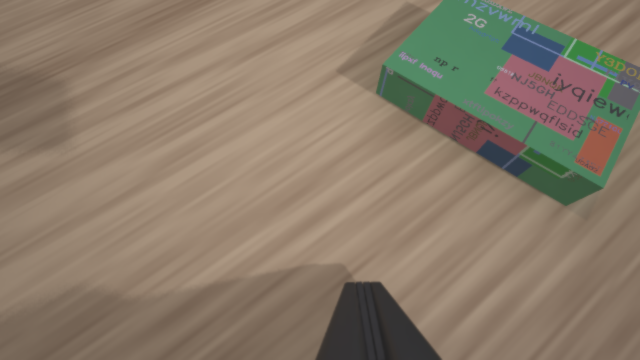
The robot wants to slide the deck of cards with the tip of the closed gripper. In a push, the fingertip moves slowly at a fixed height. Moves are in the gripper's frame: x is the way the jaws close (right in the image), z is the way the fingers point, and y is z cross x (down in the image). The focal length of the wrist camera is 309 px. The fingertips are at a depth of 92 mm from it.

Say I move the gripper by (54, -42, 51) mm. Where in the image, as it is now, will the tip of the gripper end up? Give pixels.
(489, 105)

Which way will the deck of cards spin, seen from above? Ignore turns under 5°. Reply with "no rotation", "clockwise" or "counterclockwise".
no rotation
